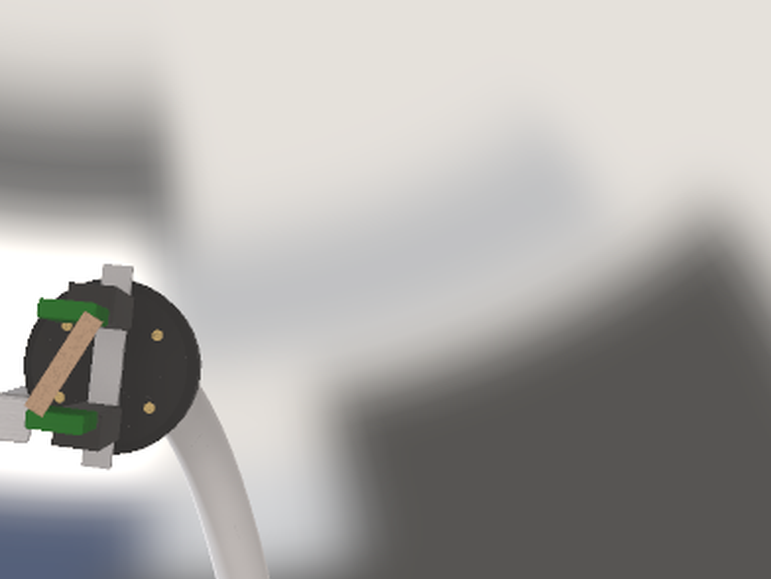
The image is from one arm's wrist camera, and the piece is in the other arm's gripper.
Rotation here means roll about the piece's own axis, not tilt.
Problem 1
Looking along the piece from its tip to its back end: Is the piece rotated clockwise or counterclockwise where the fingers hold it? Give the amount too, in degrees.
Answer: clockwise, 26 degrees
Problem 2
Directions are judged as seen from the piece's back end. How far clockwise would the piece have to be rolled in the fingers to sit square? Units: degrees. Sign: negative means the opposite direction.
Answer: 26
